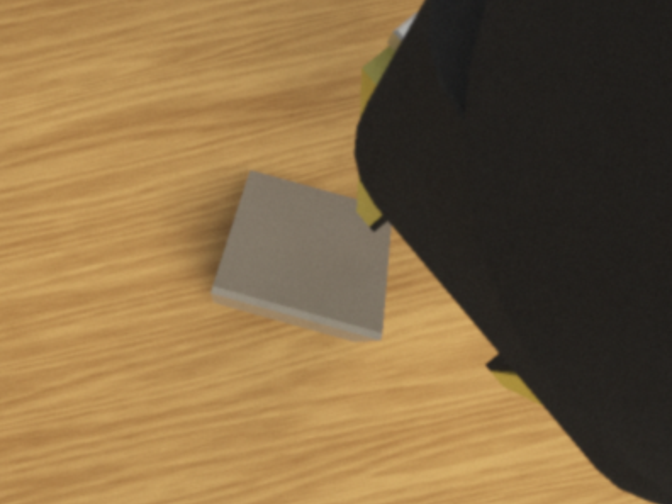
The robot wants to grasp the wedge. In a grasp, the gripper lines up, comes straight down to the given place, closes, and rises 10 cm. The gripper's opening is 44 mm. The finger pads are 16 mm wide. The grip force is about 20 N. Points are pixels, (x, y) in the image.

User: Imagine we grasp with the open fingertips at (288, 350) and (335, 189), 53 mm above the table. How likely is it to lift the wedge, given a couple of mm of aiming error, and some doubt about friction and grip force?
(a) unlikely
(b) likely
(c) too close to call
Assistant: a
